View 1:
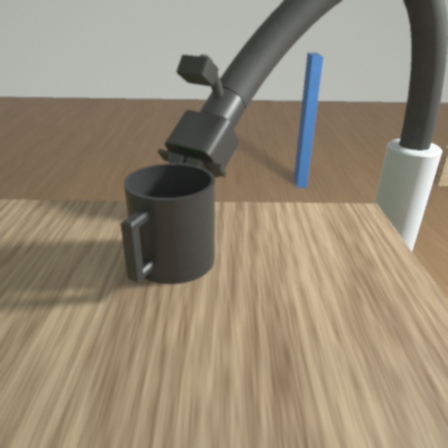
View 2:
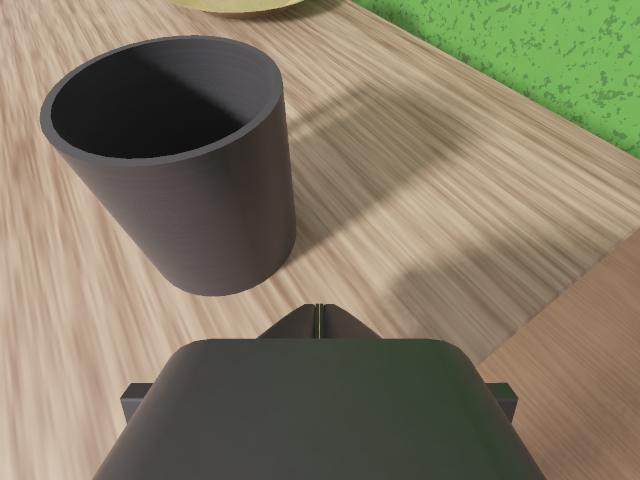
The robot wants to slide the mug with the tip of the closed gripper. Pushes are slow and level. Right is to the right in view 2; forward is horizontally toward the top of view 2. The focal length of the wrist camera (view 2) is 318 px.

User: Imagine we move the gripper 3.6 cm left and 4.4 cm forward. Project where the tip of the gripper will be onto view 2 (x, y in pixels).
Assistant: (246, 227)

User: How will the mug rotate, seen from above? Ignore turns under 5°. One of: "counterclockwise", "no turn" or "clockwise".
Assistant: no turn

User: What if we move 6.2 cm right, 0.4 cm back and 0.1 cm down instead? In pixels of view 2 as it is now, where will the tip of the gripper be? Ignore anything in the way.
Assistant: (471, 324)

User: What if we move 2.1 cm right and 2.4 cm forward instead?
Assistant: (364, 264)

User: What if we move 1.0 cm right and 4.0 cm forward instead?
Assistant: (340, 235)

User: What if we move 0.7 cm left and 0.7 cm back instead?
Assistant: (301, 328)

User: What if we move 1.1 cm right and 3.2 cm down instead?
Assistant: (342, 337)

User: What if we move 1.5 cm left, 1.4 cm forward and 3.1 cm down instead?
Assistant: (290, 310)

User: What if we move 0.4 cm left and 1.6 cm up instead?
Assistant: (308, 297)
